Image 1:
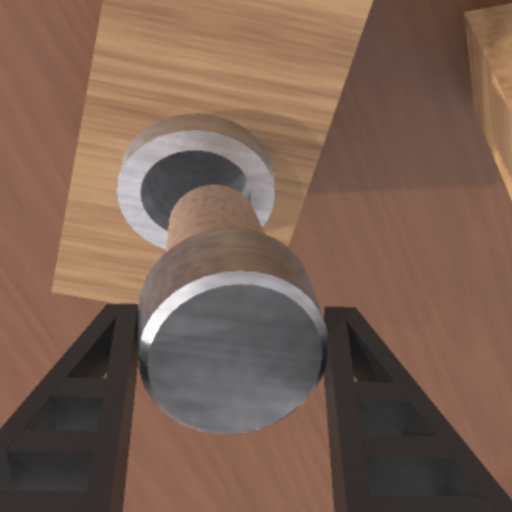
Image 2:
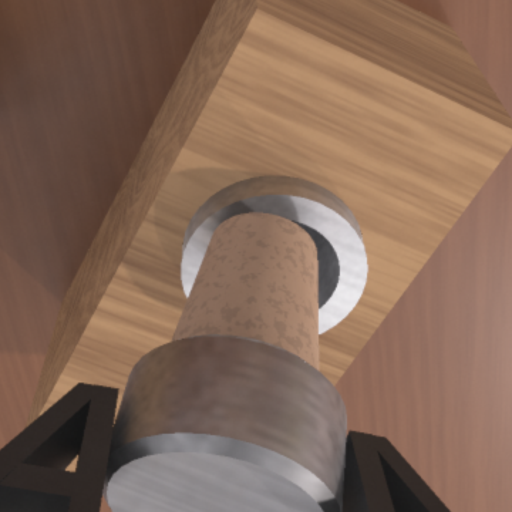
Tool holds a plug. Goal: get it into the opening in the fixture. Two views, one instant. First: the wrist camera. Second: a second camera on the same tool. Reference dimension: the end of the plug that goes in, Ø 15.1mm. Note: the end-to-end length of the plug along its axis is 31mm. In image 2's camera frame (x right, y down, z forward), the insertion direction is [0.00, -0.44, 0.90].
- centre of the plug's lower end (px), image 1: (212,224)
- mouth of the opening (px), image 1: (195,195)
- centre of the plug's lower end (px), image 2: (263,251)
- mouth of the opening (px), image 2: (274,273)

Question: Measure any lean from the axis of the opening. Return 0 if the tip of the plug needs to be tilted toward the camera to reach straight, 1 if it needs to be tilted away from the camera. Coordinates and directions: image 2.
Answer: 1

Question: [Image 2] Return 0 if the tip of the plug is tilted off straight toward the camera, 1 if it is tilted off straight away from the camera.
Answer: 0
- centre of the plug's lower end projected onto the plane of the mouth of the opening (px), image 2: (263,243)
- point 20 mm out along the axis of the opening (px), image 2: (282,404)
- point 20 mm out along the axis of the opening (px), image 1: (188,300)

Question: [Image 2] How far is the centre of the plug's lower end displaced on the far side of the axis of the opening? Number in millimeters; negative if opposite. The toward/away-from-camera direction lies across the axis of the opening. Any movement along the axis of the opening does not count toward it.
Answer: -4

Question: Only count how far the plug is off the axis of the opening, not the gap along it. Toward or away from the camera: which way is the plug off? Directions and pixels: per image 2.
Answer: Toward the camera
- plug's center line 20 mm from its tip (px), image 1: (226,305)

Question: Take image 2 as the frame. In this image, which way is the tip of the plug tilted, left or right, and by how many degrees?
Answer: Right, 9.6 degrees

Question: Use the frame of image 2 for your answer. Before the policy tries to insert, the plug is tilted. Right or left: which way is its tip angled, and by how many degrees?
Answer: Right, 9.6 degrees
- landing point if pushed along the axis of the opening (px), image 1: (212,216)
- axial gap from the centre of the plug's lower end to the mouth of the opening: 2 mm

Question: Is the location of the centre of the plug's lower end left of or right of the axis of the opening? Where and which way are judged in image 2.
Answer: left
